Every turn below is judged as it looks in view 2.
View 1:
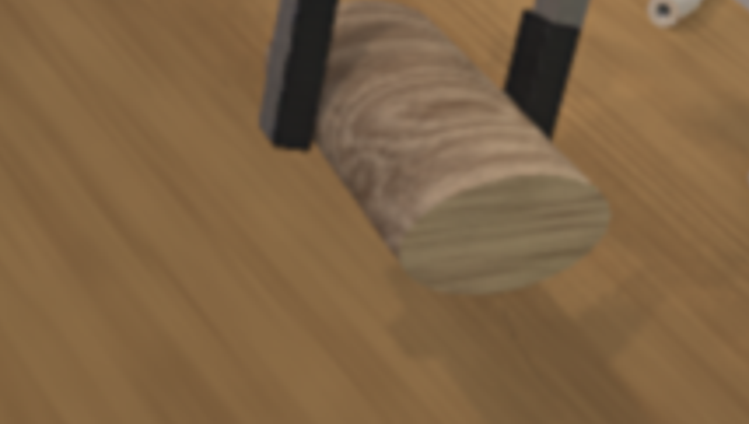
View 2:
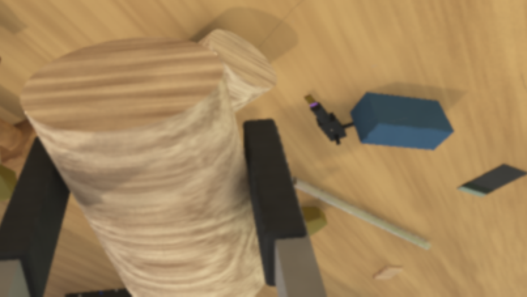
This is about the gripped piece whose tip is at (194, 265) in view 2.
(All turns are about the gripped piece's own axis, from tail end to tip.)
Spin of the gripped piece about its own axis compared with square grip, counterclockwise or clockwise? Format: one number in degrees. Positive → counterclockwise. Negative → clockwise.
-8

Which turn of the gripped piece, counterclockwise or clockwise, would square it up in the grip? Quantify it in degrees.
Counterclockwise, 8°

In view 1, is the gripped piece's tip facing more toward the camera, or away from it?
Toward
